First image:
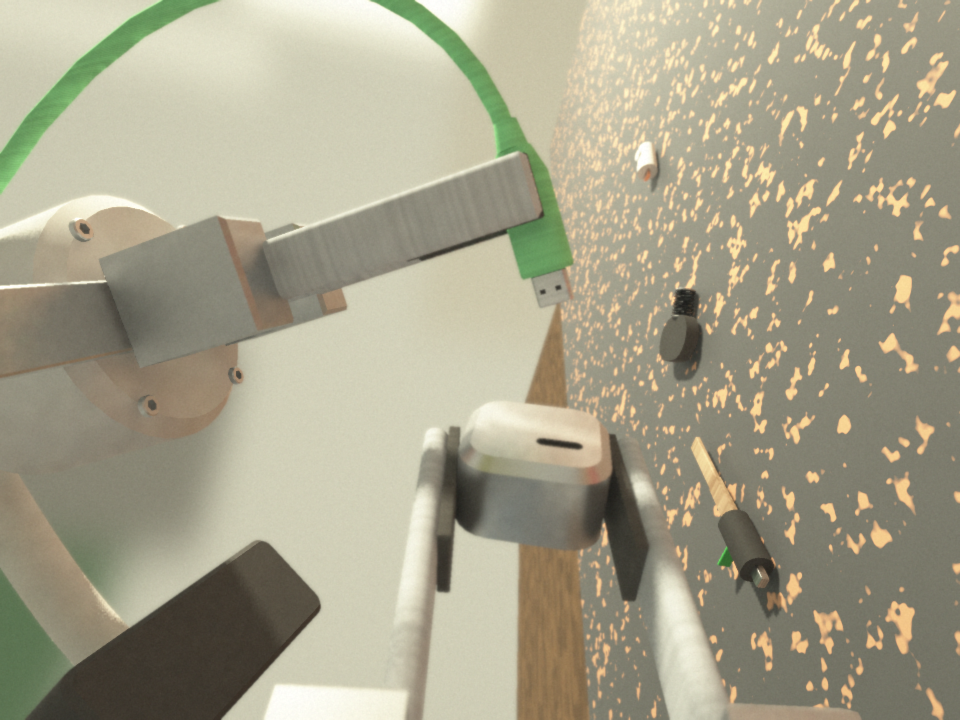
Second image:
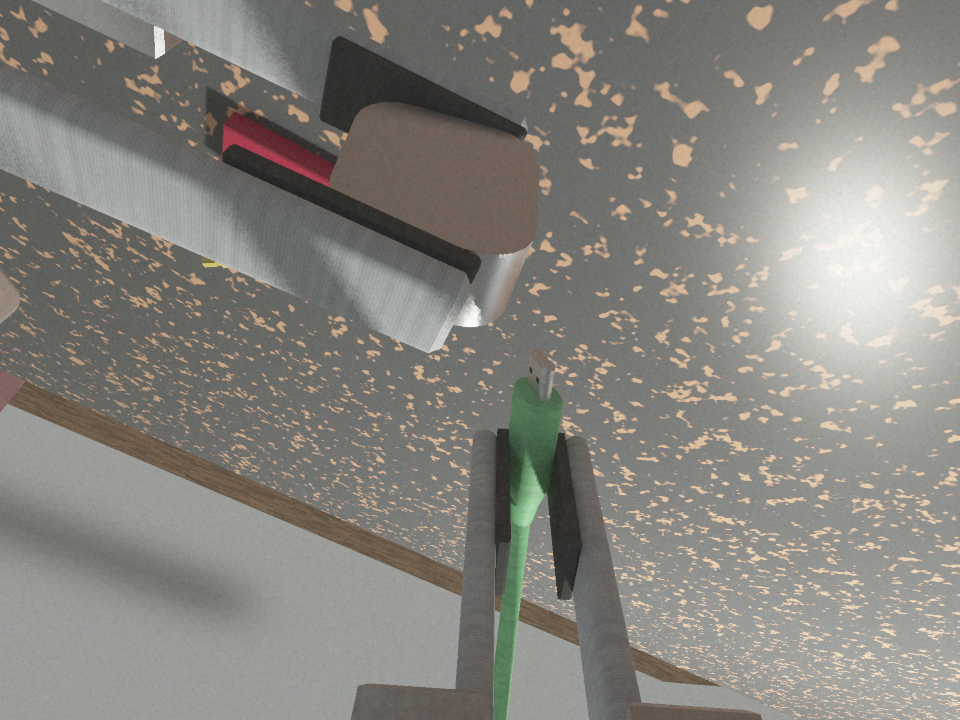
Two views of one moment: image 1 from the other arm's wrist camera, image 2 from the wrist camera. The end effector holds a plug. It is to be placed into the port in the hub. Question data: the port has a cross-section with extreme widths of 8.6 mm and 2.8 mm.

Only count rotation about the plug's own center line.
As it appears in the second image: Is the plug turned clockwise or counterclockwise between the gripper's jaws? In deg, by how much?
Counterclockwise, 18°
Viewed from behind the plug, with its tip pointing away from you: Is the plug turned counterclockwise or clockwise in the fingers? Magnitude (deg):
Clockwise, 18°
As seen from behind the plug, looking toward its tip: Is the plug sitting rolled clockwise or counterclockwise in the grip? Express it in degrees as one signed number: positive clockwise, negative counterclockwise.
18
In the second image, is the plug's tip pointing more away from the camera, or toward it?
Toward
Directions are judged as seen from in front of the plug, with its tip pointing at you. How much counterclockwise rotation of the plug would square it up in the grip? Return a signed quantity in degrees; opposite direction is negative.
-18
